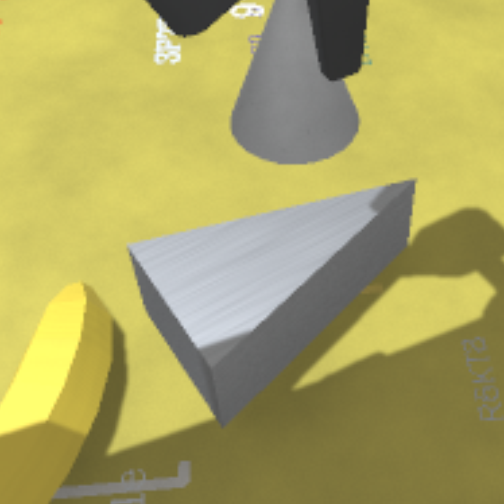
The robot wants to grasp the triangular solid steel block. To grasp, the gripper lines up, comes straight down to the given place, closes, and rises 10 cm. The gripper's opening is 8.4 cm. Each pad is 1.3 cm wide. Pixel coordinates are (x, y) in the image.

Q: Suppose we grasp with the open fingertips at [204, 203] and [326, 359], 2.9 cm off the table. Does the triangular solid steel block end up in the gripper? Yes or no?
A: Yes
